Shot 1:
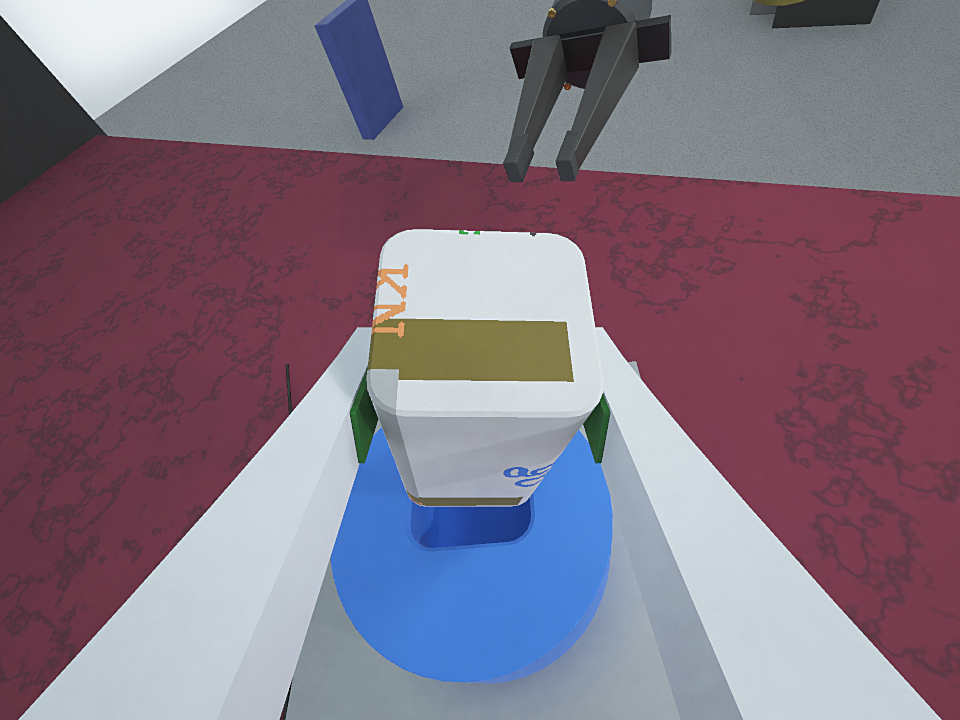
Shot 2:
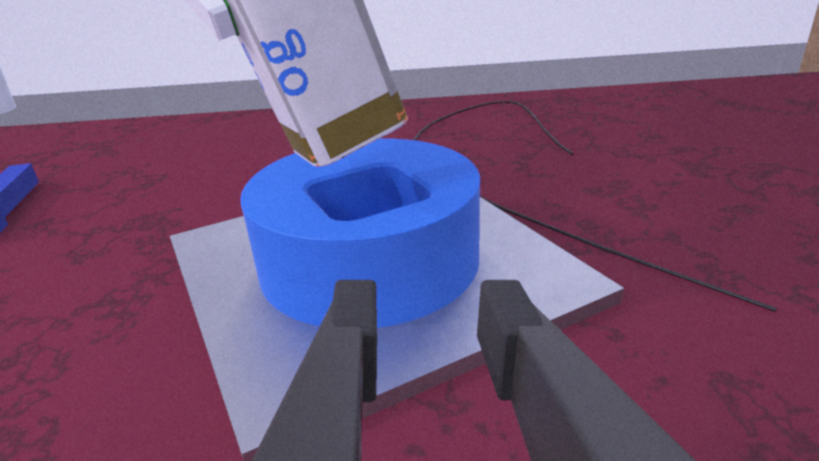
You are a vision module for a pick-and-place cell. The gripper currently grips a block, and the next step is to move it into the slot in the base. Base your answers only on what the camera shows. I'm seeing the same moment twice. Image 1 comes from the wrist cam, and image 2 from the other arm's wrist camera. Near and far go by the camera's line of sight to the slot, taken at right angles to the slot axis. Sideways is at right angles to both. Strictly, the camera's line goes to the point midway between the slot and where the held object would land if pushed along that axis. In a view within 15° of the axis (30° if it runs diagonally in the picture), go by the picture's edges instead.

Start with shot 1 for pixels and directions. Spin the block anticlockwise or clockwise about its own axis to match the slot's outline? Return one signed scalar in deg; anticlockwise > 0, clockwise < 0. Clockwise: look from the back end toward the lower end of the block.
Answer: 1
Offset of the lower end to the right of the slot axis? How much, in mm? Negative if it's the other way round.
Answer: 7.9
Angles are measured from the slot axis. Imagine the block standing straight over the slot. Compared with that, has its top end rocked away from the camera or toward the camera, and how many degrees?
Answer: Toward the camera, 14 degrees.
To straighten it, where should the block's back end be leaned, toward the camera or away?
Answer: It should be leaned away from the camera.
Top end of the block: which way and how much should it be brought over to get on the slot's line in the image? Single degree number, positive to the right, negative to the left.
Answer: -10°
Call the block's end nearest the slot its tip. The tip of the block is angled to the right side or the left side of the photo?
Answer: It is angled to the left side.
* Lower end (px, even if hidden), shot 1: [469, 443]
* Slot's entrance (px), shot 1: [468, 481]
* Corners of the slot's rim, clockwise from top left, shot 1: [414, 434], [522, 421], [532, 538], [407, 548]
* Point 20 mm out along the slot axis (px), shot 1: [456, 463]
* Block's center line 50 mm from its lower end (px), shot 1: [476, 388]
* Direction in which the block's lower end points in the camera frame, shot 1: [-0.06, 0.47, 0.88]
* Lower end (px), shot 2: [349, 136]
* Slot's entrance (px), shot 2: [367, 188]
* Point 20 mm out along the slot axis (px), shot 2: [362, 149]
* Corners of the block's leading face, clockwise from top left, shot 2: [292, 150], [372, 108], [412, 121], [320, 169]
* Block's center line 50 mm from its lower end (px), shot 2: [300, 25]
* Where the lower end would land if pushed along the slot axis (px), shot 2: [356, 194]
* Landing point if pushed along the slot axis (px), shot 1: [484, 472]
